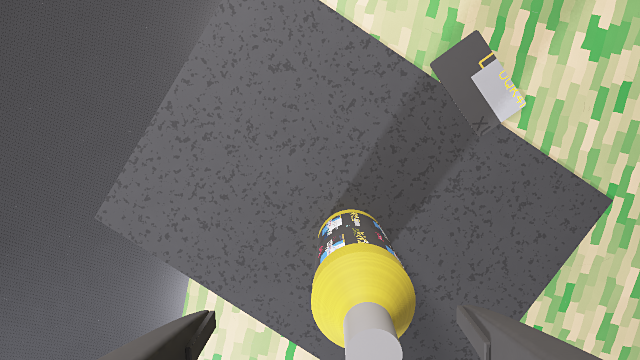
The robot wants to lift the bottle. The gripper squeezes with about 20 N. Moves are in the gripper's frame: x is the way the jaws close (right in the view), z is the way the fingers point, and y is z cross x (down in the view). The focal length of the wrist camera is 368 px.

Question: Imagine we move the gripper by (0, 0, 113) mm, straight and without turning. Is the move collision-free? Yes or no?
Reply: Yes

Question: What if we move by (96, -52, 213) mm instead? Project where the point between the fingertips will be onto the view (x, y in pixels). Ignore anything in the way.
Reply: (433, 148)

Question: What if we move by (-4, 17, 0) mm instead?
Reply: (326, 357)
